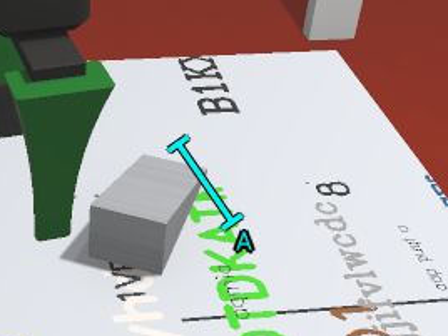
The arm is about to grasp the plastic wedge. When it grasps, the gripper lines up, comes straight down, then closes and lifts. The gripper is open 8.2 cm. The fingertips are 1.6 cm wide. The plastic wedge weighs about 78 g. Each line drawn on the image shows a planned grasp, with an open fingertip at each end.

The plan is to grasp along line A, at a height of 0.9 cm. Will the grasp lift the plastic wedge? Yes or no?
No
